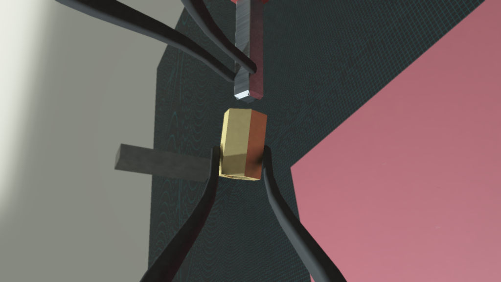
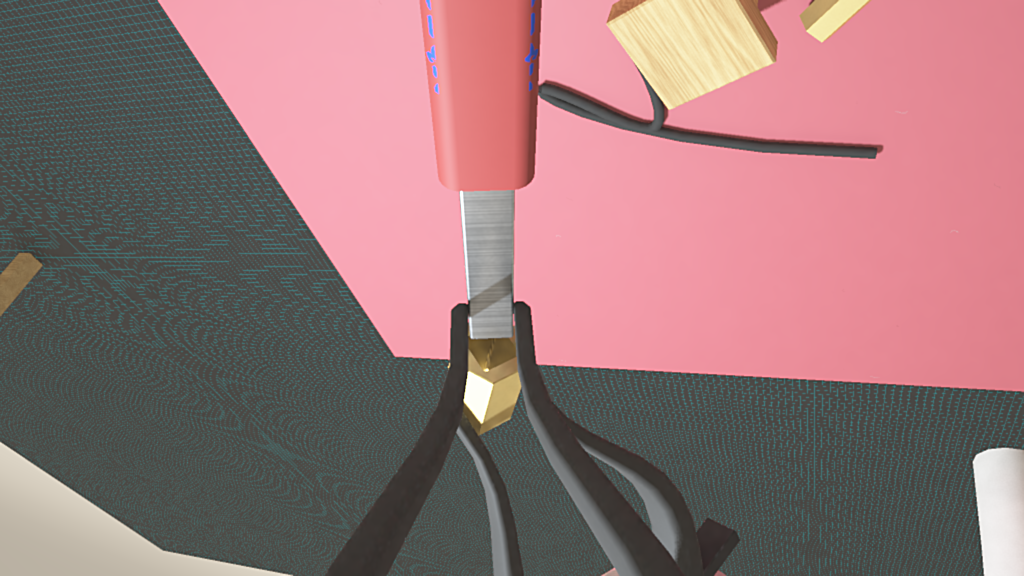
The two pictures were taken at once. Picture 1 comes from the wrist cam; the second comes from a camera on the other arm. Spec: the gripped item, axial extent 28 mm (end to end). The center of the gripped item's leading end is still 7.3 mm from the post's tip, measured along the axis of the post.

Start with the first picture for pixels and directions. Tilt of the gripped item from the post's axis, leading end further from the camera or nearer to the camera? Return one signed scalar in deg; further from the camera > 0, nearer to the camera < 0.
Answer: -6
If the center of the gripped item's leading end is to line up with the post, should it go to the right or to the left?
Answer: right
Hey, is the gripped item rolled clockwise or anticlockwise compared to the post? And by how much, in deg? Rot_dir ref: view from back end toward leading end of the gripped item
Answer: clockwise, 30 deg
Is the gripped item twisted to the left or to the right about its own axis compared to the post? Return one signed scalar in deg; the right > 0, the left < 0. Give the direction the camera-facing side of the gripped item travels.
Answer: +30
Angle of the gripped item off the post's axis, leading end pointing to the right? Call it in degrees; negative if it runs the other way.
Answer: +6
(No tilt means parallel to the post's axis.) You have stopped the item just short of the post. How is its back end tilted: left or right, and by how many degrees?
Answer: Left, 6°
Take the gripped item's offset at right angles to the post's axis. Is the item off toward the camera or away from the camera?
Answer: toward the camera
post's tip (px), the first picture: [248, 99]
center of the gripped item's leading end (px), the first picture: [245, 113]
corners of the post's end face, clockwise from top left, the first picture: [236, 99], [248, 94], [261, 99], [248, 103]
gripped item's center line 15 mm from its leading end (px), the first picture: [241, 147]
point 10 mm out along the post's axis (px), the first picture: [248, 120]
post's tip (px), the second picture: [491, 323]
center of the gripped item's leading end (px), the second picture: [491, 346]
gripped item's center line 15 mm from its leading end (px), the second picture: [483, 377]
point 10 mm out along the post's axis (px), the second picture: [492, 346]
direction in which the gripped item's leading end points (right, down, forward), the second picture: [0.15, -0.57, -0.81]
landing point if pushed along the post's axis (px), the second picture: [490, 330]
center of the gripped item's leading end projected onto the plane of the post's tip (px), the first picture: [245, 98]
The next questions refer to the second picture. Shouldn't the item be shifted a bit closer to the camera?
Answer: No
